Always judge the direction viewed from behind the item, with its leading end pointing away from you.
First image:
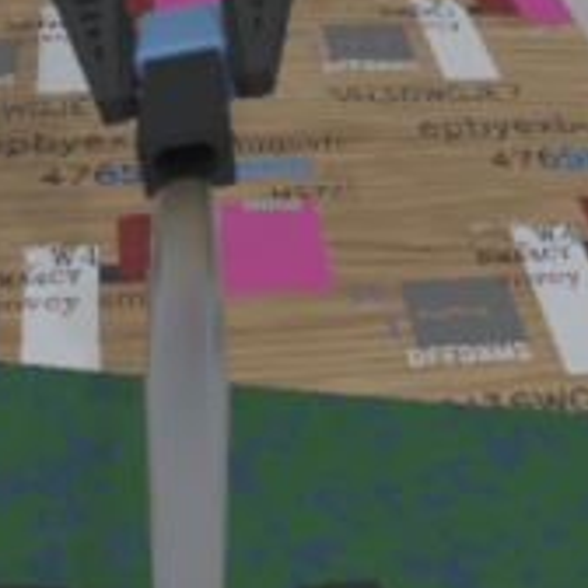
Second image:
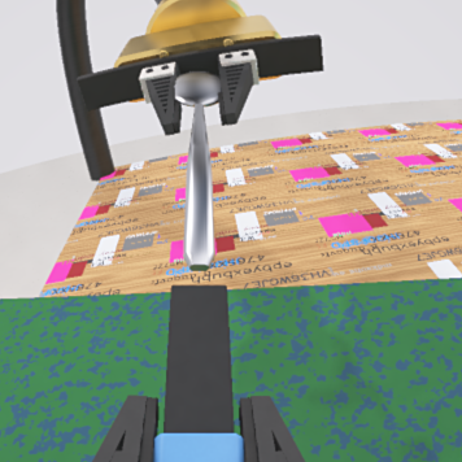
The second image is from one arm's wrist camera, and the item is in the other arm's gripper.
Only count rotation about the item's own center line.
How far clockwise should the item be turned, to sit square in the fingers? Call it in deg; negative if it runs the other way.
10.8
